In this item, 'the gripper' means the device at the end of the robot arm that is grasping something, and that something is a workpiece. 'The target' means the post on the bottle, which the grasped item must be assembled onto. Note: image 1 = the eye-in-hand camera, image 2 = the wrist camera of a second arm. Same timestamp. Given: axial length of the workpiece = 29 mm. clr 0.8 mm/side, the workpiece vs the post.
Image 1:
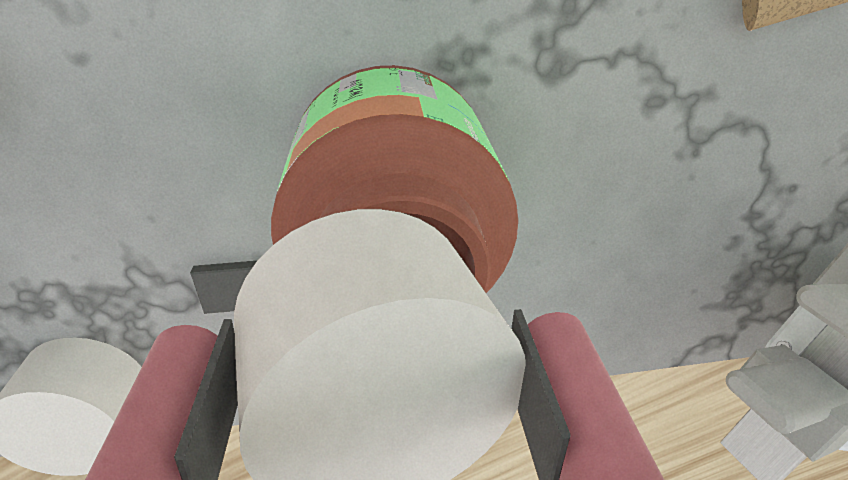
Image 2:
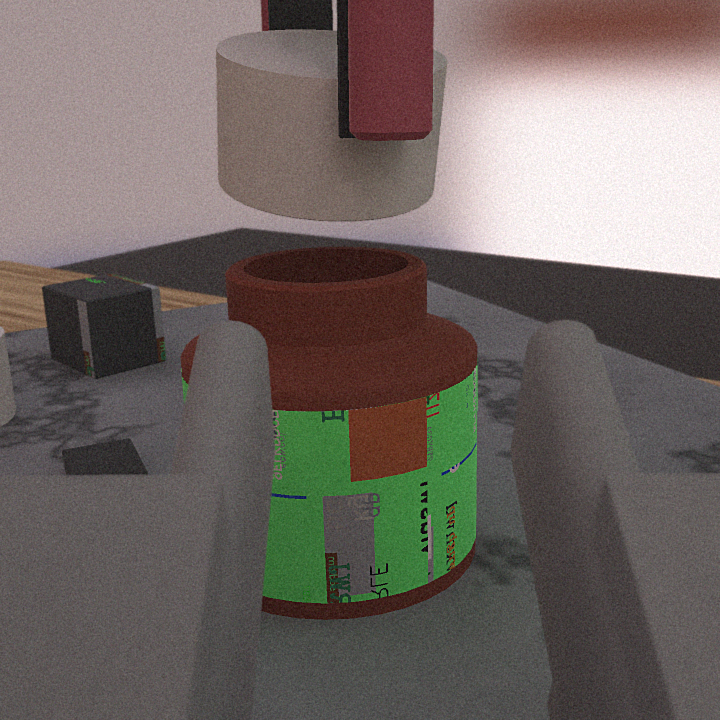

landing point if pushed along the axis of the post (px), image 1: [358, 266]
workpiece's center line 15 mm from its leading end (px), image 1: [374, 360]
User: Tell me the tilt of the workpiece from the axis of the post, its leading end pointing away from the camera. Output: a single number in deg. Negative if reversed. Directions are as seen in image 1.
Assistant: 1
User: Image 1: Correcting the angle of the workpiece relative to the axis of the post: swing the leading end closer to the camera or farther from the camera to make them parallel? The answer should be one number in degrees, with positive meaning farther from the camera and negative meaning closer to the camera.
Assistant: -1
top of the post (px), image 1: [400, 278]
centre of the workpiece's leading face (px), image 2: [326, 182]
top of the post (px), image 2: [326, 264]
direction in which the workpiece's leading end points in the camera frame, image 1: [-0.32, -0.50, 0.80]
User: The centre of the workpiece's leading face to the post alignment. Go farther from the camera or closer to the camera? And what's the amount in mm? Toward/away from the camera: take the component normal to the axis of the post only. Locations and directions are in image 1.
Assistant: 4 mm farther
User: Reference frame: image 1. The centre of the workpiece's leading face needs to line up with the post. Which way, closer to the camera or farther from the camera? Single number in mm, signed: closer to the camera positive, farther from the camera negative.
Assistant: -4
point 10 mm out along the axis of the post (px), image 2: [324, 219]
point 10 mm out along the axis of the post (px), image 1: [403, 304]
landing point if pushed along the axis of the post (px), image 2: [329, 254]
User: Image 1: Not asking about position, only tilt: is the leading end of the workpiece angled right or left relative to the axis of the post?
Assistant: left
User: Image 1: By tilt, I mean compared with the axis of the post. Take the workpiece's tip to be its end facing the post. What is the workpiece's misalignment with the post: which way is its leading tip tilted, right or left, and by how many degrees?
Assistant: Left, 13 degrees
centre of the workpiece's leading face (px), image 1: [357, 312]
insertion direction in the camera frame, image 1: [-0.09, -0.53, 0.84]
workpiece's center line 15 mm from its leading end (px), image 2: [329, 116]
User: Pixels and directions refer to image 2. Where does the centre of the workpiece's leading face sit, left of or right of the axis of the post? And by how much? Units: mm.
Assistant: 1 mm right
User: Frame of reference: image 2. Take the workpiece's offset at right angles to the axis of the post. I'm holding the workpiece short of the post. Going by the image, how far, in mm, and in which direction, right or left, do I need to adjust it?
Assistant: 1 mm, left
